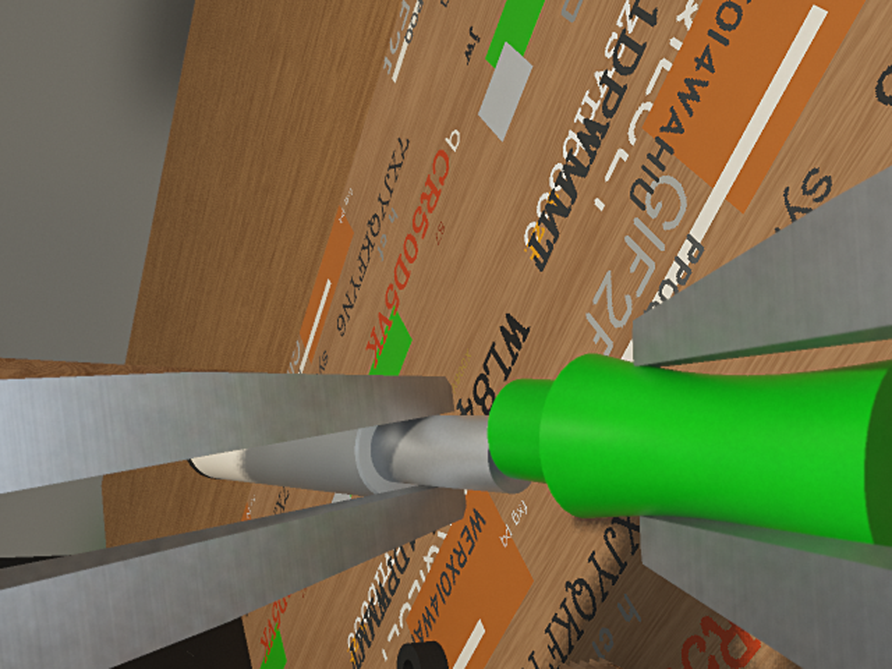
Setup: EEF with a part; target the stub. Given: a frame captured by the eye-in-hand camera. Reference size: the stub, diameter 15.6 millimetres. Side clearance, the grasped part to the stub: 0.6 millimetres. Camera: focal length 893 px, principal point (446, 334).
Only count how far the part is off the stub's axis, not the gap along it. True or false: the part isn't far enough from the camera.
True
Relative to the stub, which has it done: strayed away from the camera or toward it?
toward
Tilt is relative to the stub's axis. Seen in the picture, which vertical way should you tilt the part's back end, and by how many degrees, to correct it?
Up, 3°
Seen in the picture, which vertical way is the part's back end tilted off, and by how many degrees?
Down, 3°
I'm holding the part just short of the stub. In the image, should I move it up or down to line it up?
down
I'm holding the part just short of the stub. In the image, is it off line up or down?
up
